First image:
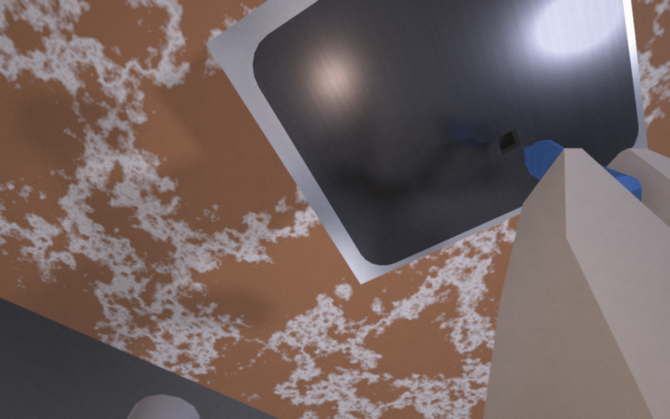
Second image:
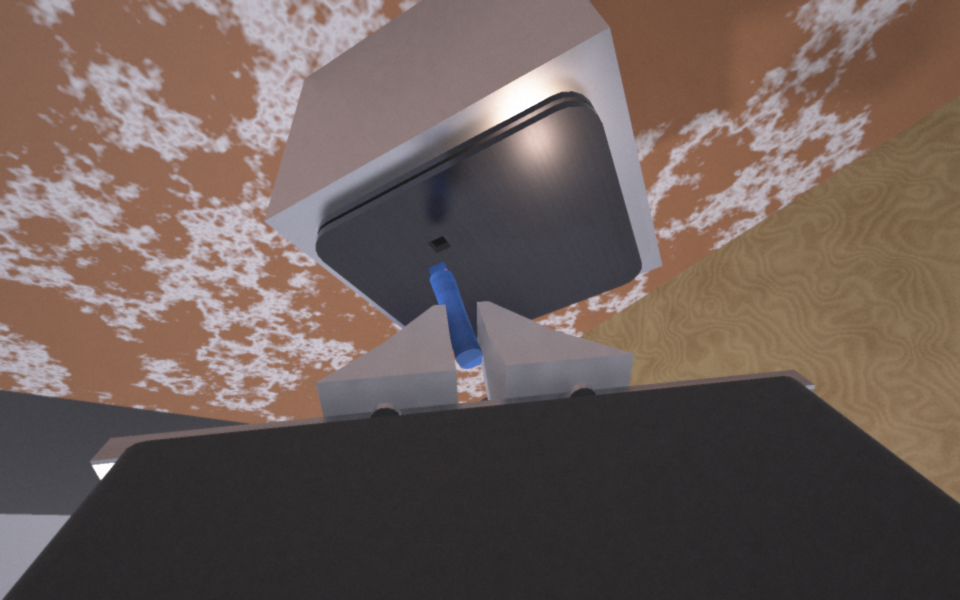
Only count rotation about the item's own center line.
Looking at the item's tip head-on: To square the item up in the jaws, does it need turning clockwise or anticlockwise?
anticlockwise

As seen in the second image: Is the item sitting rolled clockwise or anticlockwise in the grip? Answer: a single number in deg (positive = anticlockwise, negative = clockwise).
+19

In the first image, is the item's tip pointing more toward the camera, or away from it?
away
